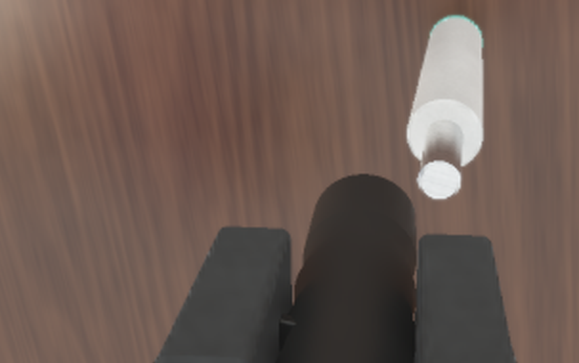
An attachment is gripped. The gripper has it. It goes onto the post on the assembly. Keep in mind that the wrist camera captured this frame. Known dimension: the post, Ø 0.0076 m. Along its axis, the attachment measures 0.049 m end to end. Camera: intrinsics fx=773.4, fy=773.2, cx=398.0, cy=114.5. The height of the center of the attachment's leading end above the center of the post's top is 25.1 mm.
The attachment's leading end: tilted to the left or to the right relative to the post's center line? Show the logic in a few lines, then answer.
Leading end at (364, 220)
30 mm back along its center line: (348, 351)
If it were straight, that would be at (326, 349)
The difference has a component of 22.5 px to the right
At about 9.26 px/mm, that's 22.5 / 9.26 = 2.4 mm
Its back end leans asin(2.4 / 30) = 5° that way, so its leading end points to the left
Answer: Left
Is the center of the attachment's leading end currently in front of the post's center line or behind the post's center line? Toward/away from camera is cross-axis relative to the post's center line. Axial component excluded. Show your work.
Leading end at (364, 220), post at (439, 182)
Gap along the axis ≈ 25.1 mm
Pushed straight on, it lands at (384, 153)
Its miss has a component of 17.7 px toward the viewer
Scale that way ≈ 5.22 px/mm
Offset = 17.7 / 5.22 = 3.4 mm
Answer: In front
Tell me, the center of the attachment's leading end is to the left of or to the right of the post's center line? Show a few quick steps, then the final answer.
Leading end at (364, 220), post at (439, 182)
Gap along the axis ≈ 25.1 mm
Pushed straight on, it lands at (384, 153)
Its miss has a component of 59.2 px to the left
Scale that way ≈ 5.71 px/mm
Offset = 59.2 / 5.71 = 10.4 mm
Answer: Left
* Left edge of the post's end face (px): (421, 179)
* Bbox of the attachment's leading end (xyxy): [313, 173, 415, 264]
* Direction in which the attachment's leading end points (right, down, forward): [0.02, -0.34, 0.94]
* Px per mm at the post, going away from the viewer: 5.2
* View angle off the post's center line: 25 deg
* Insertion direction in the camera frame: [0.10, -0.34, 0.94]
